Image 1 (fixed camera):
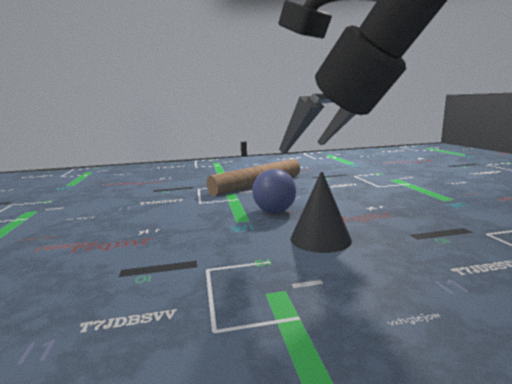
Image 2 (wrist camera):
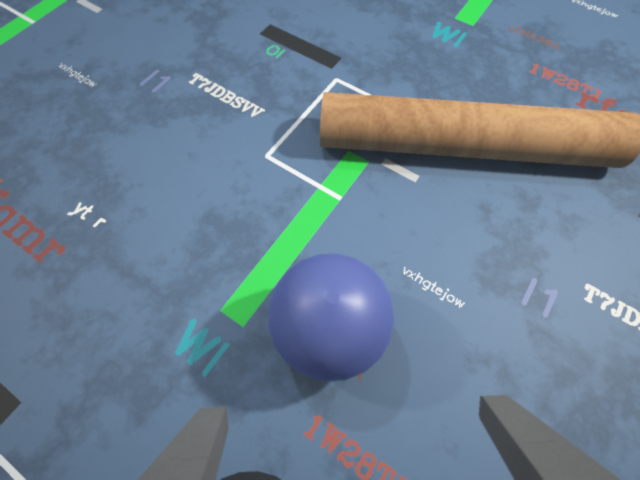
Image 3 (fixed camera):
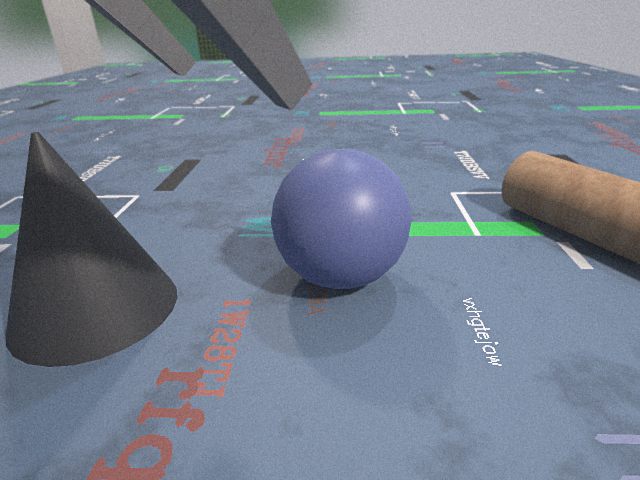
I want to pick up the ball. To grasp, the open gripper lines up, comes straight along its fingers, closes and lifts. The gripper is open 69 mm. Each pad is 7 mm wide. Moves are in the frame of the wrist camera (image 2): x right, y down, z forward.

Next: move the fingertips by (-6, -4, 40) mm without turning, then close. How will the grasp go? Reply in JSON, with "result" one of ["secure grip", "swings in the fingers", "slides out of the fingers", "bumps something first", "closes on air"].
{"result": "closes on air"}
